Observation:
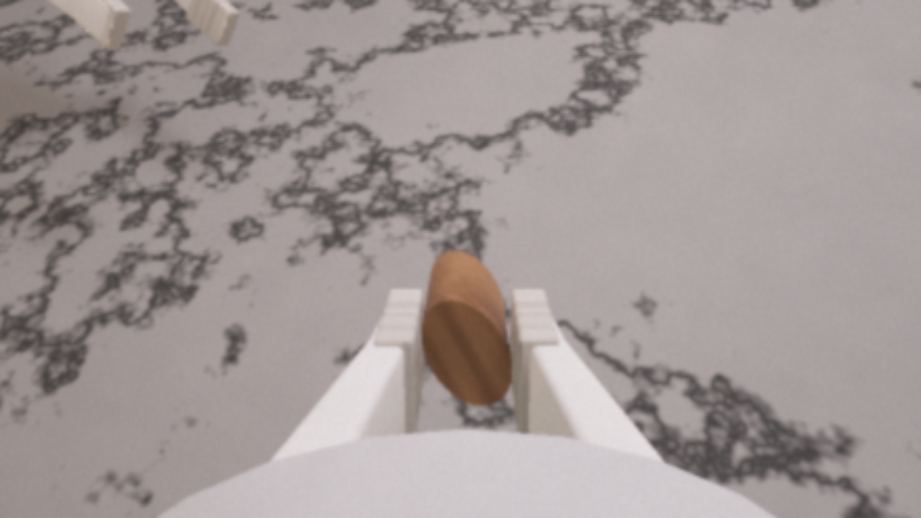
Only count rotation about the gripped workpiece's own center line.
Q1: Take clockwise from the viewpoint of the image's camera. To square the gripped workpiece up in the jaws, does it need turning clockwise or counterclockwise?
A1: Clockwise

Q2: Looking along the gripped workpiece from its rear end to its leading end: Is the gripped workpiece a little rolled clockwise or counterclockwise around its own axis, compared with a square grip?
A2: Counterclockwise
